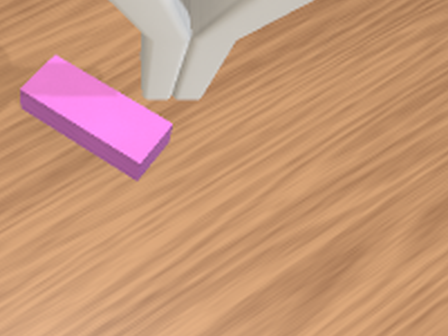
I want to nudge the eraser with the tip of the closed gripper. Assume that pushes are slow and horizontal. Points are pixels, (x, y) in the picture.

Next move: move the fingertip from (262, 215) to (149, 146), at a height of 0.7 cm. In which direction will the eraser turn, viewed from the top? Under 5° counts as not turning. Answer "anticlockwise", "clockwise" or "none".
none
